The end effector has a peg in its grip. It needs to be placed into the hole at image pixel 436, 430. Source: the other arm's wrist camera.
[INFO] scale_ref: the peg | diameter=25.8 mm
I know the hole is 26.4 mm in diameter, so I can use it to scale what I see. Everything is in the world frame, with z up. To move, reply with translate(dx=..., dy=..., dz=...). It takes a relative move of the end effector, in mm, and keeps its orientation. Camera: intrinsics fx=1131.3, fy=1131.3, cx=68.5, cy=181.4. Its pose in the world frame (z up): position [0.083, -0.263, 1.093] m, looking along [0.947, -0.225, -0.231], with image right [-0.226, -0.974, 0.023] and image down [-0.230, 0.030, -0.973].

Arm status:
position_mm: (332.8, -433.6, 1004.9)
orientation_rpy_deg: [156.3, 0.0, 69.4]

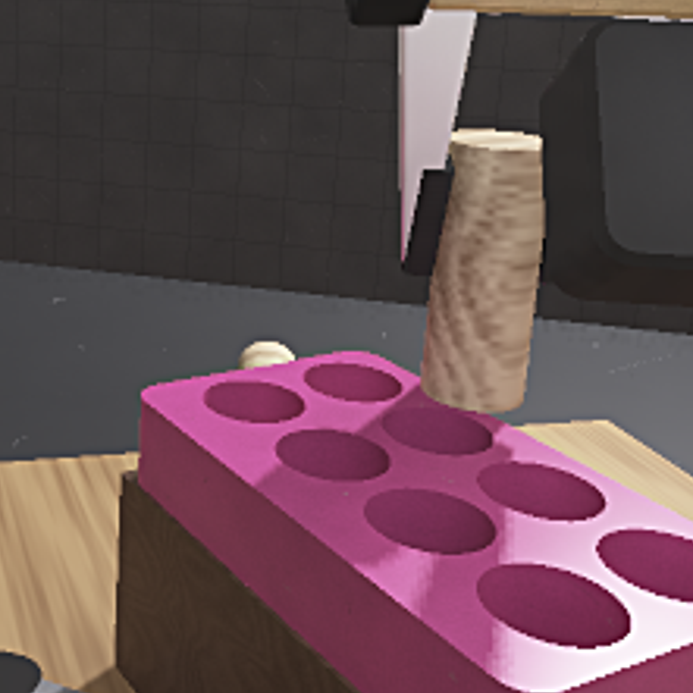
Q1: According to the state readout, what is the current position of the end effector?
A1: (332.8, -433.6, 1004.9)
